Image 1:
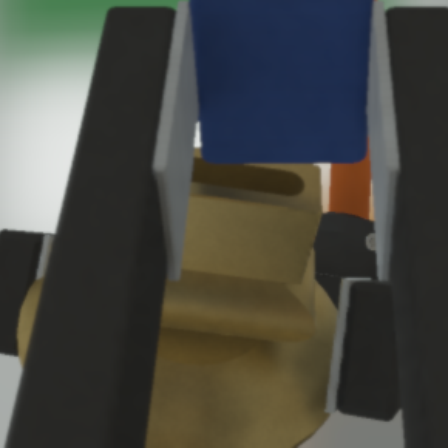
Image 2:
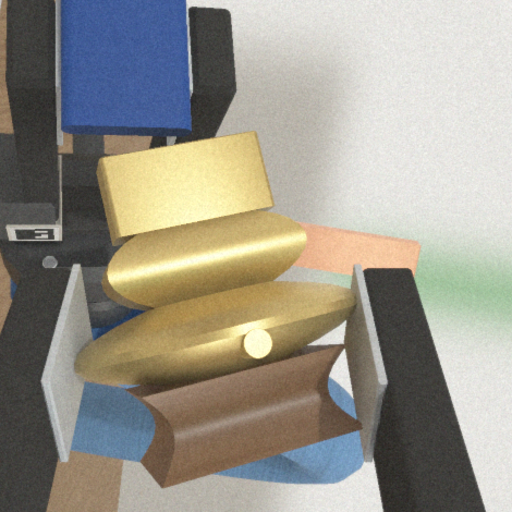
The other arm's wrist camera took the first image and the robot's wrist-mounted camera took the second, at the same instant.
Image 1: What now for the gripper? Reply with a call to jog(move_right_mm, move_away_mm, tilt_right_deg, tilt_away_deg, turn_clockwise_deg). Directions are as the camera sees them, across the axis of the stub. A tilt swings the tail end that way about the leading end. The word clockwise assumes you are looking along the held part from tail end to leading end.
jog(9.7, 0.4, 12, 2, 0)
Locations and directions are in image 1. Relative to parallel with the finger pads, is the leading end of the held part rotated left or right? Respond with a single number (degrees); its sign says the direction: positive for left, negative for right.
-13
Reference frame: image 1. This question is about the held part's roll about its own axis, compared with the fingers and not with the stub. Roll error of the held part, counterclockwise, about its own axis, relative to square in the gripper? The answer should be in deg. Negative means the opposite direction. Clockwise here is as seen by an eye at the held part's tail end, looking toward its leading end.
-14
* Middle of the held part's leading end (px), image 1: (221, 173)
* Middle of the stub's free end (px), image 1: (283, 151)
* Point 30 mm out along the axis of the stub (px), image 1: (285, 282)
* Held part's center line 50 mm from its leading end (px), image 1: (177, 381)
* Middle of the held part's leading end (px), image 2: (175, 150)
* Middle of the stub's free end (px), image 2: (127, 131)
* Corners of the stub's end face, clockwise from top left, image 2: (62, 124), (192, 128), (188, 137), (62, 133)
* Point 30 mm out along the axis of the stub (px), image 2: (131, 281)
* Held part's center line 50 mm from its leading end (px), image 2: (233, 396)
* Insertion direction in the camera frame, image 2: [-0.05, -0.98, 0.19]
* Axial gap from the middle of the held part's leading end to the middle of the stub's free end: 0.35 cm
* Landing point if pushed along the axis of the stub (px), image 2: (175, 134)
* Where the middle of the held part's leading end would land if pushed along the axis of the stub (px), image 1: (220, 156)
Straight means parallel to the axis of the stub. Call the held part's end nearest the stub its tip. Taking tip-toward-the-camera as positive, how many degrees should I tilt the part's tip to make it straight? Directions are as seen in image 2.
-4 degrees
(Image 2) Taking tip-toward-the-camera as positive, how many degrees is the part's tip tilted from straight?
4 degrees
